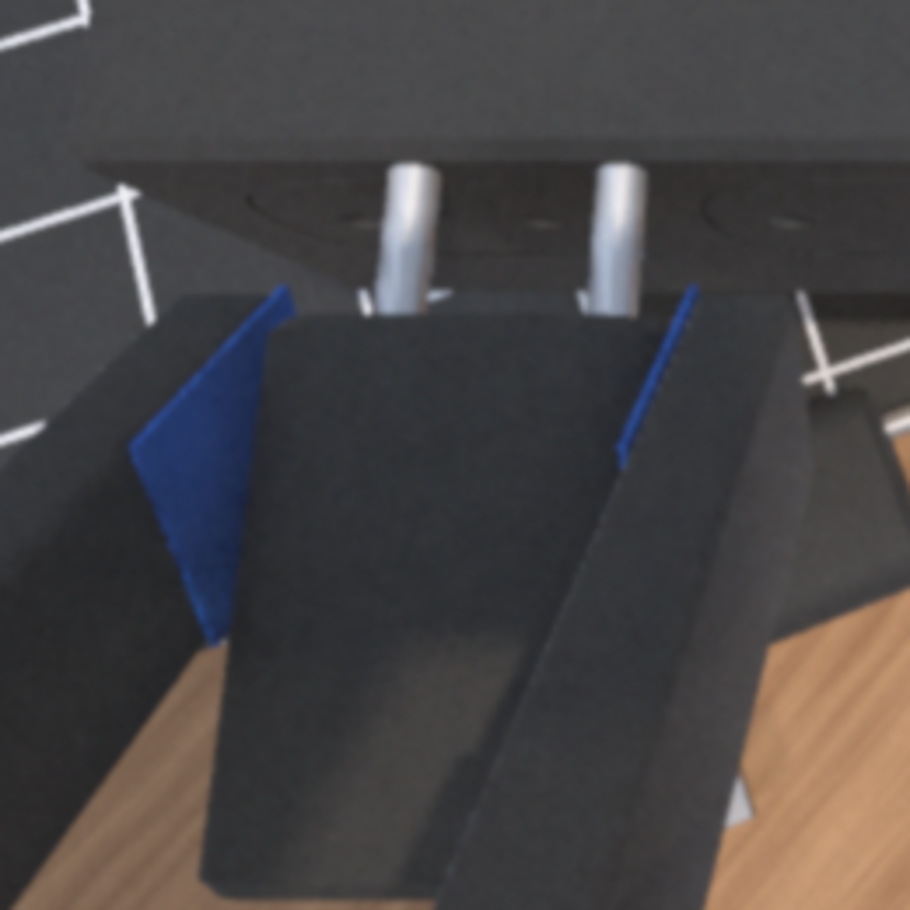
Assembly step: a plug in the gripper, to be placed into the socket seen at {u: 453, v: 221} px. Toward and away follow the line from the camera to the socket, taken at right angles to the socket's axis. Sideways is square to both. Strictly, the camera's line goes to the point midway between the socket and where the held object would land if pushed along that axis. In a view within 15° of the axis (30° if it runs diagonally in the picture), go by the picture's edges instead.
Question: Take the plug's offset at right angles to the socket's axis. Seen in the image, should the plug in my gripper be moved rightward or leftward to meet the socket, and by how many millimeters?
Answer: Leftward, 6 mm
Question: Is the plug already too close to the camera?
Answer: Yes
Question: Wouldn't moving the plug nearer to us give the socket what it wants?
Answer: No
